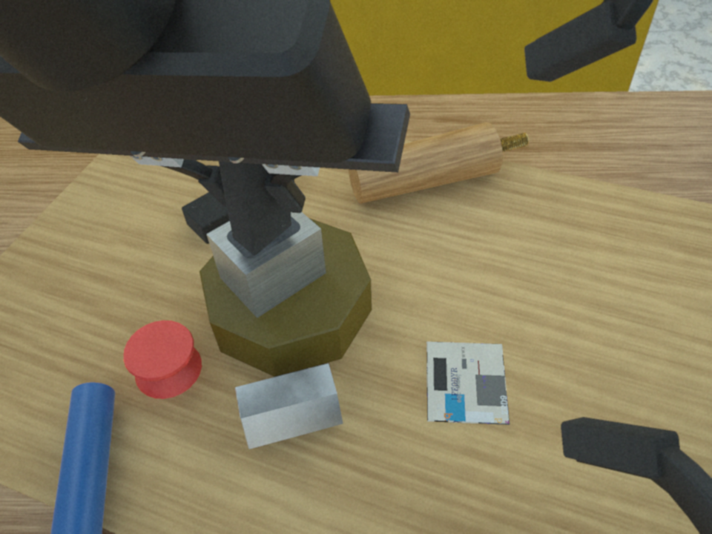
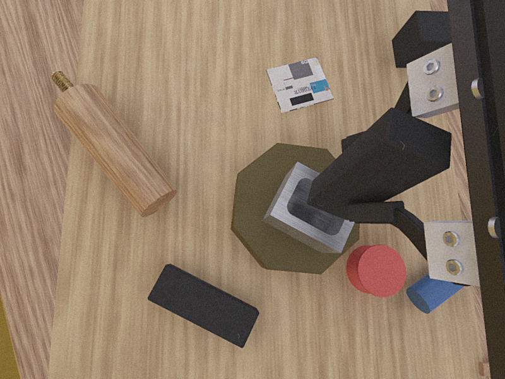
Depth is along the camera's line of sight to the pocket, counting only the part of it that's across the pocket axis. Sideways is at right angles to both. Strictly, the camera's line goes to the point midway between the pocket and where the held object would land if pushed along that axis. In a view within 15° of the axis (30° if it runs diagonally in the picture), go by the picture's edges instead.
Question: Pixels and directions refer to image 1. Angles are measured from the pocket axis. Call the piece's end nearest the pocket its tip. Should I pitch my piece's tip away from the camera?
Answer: No.
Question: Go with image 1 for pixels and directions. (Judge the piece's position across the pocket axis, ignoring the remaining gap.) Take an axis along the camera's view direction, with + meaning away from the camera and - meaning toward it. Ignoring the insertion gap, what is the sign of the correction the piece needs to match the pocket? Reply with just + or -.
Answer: +
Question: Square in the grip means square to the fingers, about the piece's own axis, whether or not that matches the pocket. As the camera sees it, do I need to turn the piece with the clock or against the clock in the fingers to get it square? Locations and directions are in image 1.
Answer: against
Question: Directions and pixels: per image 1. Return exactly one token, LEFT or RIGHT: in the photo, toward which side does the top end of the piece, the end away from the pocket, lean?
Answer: RIGHT
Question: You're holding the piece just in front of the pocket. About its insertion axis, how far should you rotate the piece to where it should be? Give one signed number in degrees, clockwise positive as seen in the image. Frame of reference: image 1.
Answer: +8°
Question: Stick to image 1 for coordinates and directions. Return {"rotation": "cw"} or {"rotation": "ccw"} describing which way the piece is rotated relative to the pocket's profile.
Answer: {"rotation": "ccw"}
